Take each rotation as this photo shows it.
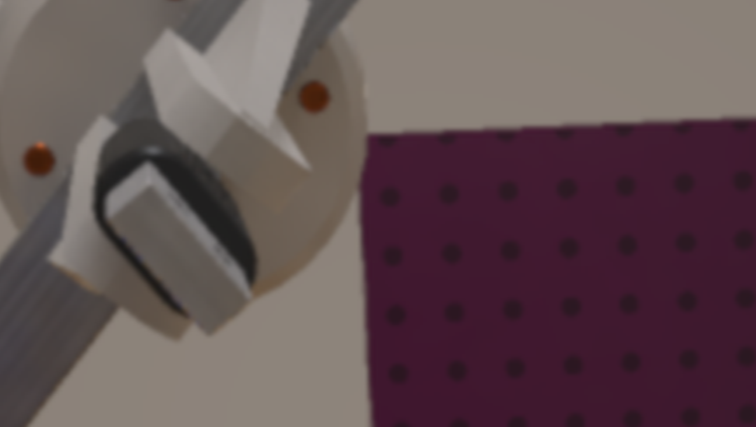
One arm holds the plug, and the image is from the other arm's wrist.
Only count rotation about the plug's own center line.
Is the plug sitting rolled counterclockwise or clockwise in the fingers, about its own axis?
Clockwise
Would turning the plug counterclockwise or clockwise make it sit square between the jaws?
Counterclockwise
